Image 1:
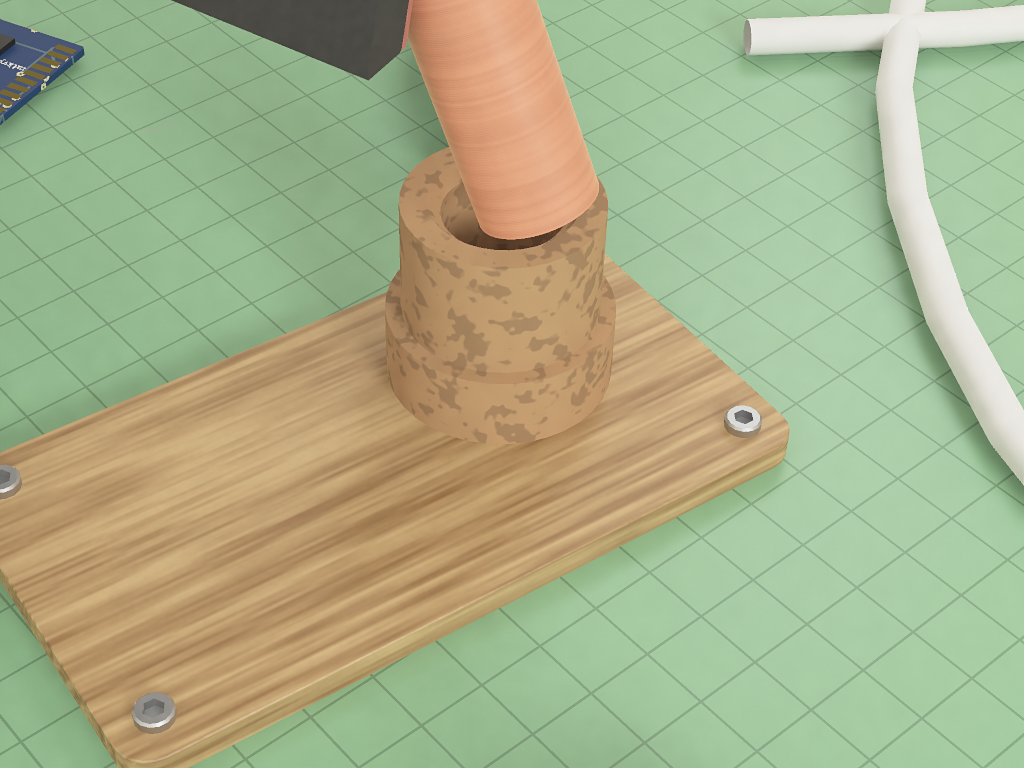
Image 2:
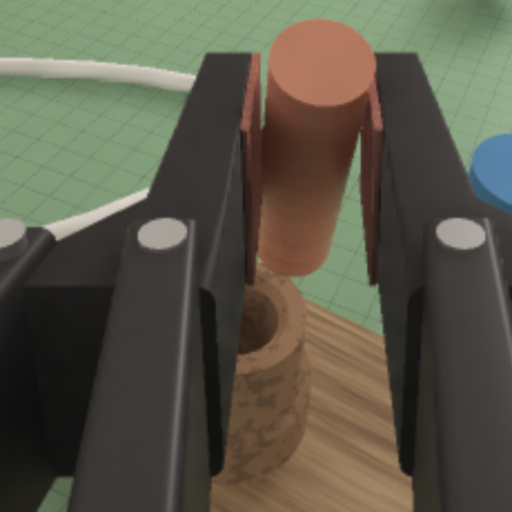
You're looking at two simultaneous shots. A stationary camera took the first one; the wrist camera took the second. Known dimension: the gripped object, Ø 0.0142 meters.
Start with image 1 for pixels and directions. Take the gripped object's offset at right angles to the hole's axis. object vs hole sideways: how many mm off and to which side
4.1 mm, right

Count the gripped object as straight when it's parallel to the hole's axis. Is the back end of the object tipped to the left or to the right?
left

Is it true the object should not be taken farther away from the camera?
No

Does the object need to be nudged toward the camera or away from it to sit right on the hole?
Away from it

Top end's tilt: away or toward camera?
away

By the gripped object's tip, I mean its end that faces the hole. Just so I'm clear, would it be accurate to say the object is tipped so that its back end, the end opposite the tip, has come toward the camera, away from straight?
No
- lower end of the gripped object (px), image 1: (538, 203)
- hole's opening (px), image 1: (503, 200)
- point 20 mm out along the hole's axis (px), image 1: (507, 61)
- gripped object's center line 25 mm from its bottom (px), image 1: (467, 5)
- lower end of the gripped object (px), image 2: (292, 239)
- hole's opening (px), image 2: (236, 312)
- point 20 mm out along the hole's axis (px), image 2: (240, 228)
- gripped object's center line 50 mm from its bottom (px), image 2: (318, 84)
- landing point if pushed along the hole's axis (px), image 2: (289, 276)
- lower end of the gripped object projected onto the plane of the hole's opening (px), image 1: (535, 267)

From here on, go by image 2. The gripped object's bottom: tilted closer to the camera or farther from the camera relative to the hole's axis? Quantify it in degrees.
farther, 21 degrees

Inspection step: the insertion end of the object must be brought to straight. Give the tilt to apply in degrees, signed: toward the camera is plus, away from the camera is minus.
21°
